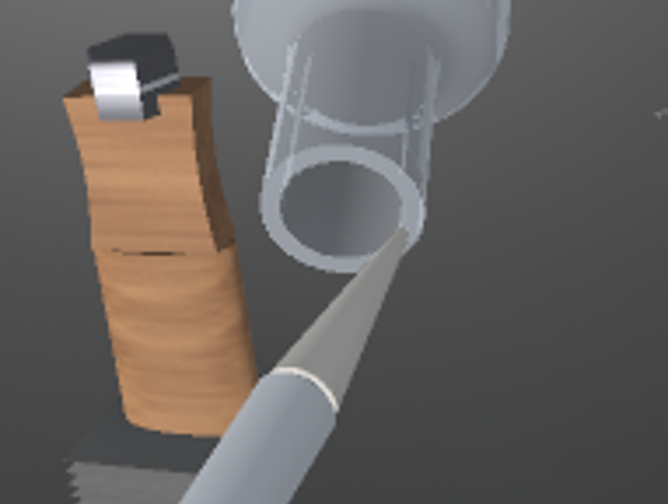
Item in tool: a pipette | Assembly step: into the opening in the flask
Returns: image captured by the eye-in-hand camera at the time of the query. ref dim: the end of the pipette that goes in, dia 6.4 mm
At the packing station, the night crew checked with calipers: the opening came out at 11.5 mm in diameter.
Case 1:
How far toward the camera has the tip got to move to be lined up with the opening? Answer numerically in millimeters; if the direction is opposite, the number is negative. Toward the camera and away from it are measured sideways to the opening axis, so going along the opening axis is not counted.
-1.2

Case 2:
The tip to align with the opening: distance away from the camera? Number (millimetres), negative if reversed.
1.2

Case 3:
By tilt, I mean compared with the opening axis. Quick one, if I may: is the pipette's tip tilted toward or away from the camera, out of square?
Toward

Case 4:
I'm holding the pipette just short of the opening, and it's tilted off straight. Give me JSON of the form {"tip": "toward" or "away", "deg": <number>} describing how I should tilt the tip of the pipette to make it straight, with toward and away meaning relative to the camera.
{"tip": "away", "deg": 4.0}
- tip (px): (403, 232)
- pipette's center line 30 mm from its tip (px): (261, 460)
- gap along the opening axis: 3.6 mm
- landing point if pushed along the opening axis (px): (405, 208)
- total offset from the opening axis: 5.9 mm
